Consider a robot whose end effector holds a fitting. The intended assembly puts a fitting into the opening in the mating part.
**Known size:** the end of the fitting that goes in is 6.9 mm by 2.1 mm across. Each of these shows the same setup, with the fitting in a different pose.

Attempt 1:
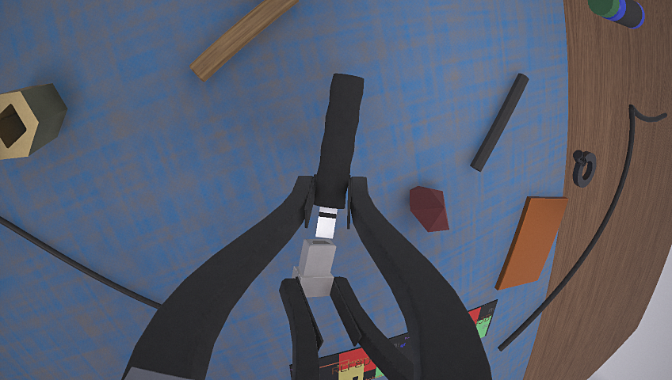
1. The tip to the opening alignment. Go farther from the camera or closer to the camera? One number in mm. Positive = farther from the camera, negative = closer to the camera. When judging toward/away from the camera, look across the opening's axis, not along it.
+0.8
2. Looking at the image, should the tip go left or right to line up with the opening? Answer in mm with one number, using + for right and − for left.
-1.0
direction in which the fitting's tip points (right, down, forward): [-0.15, 0.98, 0.14]

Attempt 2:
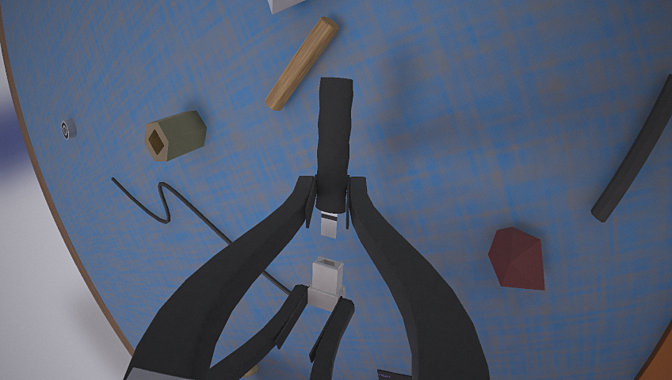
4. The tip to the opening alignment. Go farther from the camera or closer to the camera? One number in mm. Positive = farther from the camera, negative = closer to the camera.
0.0
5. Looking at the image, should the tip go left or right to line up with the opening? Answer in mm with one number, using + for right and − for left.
0.0
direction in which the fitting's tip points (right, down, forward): [-0.05, 0.91, 0.40]

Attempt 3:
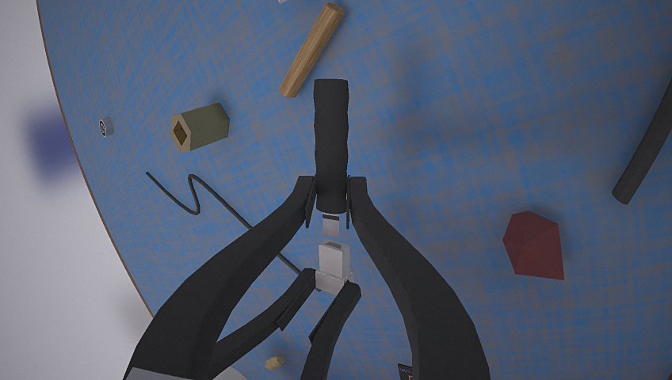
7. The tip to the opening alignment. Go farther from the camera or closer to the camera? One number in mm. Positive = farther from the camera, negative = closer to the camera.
+1.5
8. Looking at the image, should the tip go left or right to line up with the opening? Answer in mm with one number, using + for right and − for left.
+1.0
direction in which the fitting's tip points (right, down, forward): [0.00, 0.89, 0.45]

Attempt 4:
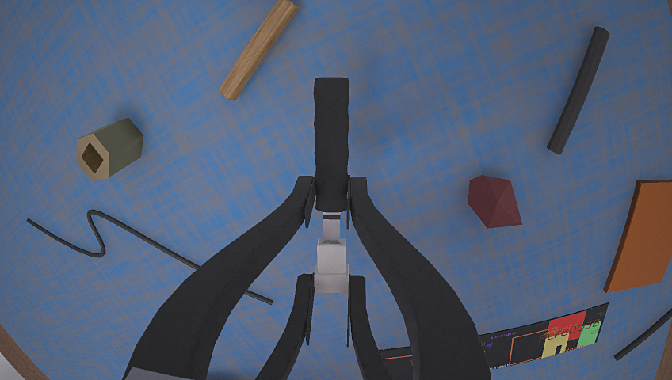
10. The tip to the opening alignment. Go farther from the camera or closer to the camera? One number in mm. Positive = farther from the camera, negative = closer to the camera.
0.0
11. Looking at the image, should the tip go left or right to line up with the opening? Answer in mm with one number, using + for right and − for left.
0.0
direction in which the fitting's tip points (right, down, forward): [0.00, 0.92, 0.38]
